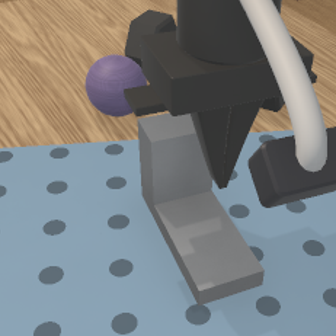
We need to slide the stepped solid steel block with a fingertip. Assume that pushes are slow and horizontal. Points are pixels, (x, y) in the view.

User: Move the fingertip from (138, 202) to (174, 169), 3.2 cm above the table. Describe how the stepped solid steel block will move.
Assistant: It slides, and turns clockwise by about 30° (seen from above).
